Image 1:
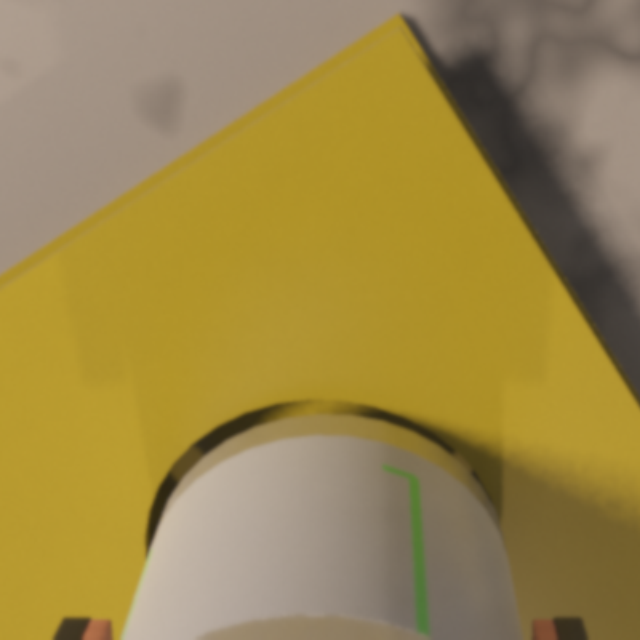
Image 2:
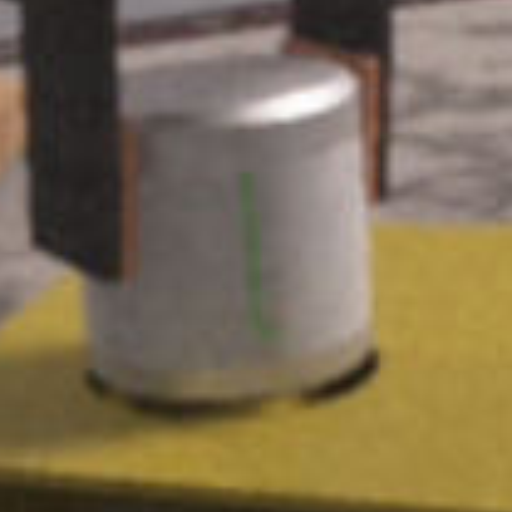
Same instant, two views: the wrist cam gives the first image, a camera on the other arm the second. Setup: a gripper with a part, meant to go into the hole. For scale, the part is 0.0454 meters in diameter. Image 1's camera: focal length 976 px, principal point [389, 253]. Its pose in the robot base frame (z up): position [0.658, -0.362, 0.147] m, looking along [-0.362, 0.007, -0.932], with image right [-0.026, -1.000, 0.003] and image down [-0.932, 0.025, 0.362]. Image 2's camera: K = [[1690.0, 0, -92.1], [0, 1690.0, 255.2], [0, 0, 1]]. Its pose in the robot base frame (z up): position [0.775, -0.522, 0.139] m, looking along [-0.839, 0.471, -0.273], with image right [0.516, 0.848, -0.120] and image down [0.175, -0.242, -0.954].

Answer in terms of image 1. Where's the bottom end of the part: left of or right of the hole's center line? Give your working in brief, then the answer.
Leading end at [331, 556], hole at [323, 555]
Gap along the axis ≈ 1.7 mm
Pushed straight in, it lands at [332, 548]
Its miss has a component of 8.3 px right
Scale that way ≈ 7.48 px/mm
Offset = 8.3 / 7.48 = 1.1 mm
Answer: Right
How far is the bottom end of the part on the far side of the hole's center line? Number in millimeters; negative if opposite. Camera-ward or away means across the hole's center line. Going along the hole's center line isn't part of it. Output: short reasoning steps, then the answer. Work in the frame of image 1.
Image 1: leading end at [331, 556], hole at [323, 555]
Image 2: leading end at [227, 357], hole at [229, 363]
Let g be the gap along the axis, d the offset away from image 1's camera, and s the offset to the right in image 1
s ≈ 1.1 mm
In image 1 it looks 0.0 mm out along the axis: 0.62 g + 0.78 d - 0.01 s = 0.0
In image 2 it looks 1.0 mm out along the axis: 0.94 g + 0.29 d - 0.19 s = 1.0
Solving: g = 1.7 mm, d = -1.3 mm
Answer: -1.3
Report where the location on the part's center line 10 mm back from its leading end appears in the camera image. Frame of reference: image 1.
[328, 609]
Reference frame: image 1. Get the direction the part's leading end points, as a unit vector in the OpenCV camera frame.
[-0.01, -0.36, 0.93]
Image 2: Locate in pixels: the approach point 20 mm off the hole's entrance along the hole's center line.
[220, 246]
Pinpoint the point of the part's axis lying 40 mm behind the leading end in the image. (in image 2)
[208, 117]
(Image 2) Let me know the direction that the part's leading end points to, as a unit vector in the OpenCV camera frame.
[0.13, 0.95, 0.28]
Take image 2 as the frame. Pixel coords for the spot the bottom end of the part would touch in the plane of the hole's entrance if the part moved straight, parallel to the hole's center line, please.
[228, 367]
